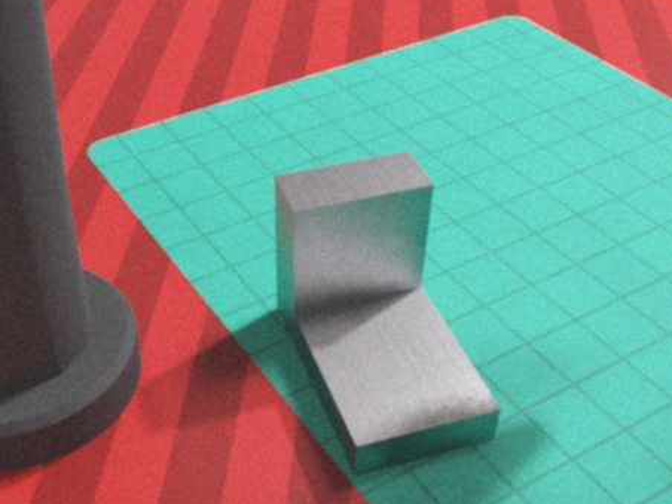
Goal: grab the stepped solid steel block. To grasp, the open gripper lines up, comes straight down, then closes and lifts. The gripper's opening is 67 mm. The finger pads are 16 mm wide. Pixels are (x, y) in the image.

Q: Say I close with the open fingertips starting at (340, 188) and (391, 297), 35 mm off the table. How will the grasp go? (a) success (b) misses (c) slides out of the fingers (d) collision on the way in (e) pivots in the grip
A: a
